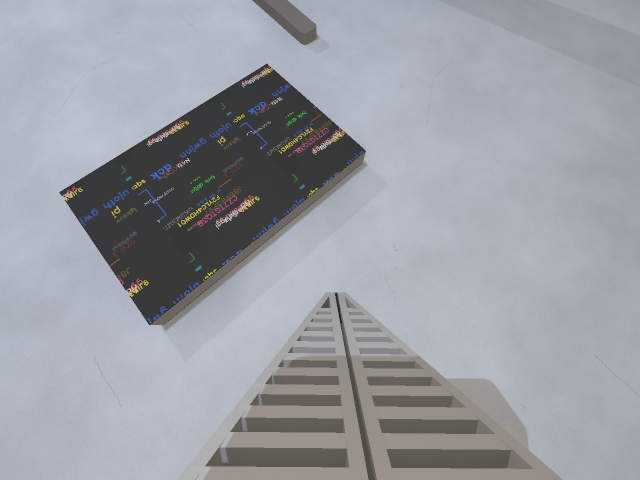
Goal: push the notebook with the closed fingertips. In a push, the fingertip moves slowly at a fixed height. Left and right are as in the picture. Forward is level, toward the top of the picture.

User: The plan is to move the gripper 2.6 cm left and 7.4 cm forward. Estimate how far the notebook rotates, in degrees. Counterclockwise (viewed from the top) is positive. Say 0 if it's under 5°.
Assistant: 16

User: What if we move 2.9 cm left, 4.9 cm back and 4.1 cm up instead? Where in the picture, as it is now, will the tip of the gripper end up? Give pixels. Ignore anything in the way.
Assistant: [253, 456]

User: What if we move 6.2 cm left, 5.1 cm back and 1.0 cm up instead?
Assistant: [192, 427]
